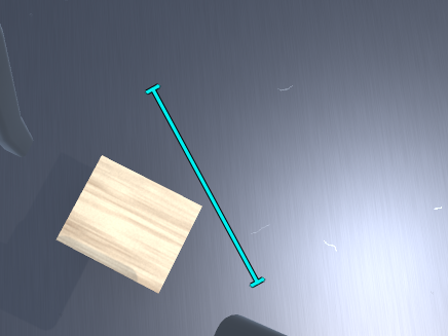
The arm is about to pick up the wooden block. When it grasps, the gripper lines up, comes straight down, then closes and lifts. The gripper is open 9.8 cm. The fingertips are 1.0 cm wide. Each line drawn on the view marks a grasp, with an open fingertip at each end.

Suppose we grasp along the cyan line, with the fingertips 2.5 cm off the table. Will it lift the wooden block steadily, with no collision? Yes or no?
No
